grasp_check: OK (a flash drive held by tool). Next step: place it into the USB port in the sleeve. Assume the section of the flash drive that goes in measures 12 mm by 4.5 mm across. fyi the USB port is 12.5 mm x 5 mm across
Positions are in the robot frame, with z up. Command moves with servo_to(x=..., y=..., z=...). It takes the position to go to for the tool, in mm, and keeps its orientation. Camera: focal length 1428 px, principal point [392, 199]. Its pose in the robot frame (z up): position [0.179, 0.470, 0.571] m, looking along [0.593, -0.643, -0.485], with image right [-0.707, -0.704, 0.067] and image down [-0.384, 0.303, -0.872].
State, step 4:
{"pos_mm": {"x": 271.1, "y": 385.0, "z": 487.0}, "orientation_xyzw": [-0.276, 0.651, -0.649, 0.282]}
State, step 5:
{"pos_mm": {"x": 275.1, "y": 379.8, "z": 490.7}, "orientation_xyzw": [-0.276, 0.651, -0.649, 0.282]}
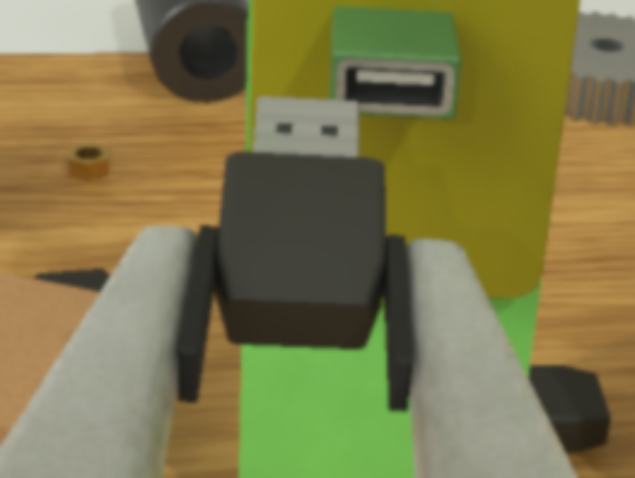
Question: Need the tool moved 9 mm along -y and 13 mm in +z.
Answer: servo_to(x=275.1, y=370.8, z=503.7)
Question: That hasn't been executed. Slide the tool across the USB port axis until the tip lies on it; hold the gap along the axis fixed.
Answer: servo_to(x=267.7, y=372.0, z=490.7)
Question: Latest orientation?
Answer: [-0.276, 0.651, -0.649, 0.282]
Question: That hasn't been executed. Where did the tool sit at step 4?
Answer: {"x": 271.1, "y": 385.0, "z": 487.0}
